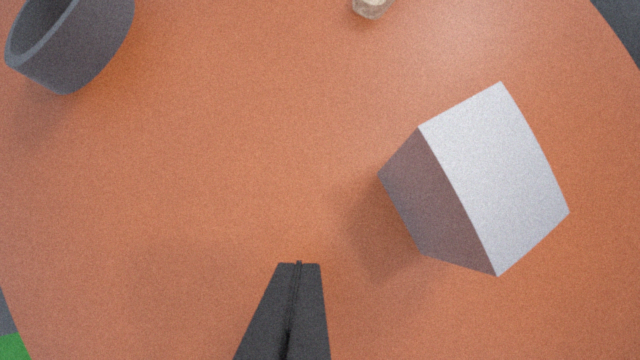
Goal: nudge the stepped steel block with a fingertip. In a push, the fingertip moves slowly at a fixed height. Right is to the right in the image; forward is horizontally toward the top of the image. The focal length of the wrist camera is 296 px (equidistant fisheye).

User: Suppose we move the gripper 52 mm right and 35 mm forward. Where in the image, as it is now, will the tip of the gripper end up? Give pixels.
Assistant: (441, 178)

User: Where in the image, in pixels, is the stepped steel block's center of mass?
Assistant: (466, 179)

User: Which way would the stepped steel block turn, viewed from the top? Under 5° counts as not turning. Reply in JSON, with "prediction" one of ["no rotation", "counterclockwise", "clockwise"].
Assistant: {"prediction": "clockwise"}
